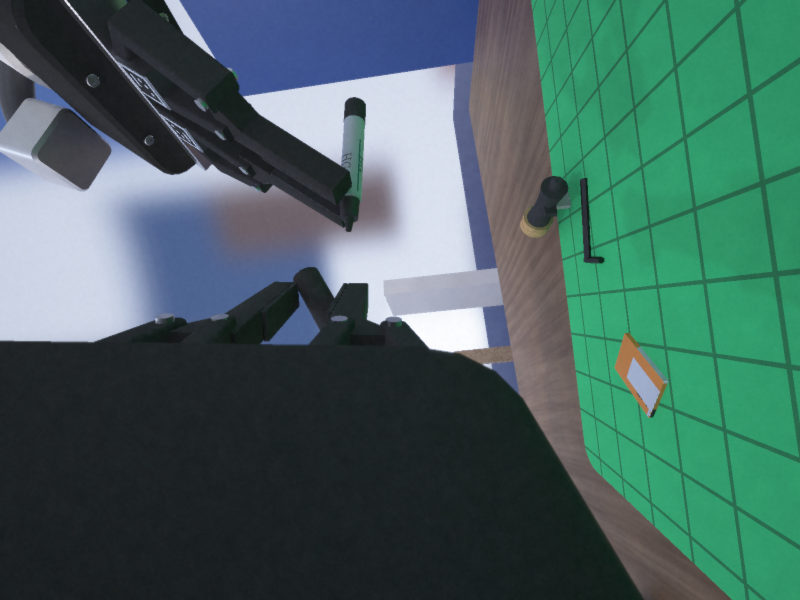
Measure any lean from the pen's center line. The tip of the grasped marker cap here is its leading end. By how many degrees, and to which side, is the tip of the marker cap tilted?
29° to the left
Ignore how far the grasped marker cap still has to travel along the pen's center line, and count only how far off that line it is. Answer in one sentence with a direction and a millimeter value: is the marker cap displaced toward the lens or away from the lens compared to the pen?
It is displaced 17.3 mm away from the lens.
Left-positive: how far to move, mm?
-16.1 mm
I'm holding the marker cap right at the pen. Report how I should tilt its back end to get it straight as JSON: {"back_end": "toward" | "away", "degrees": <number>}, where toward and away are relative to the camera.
{"back_end": "away", "degrees": 17}
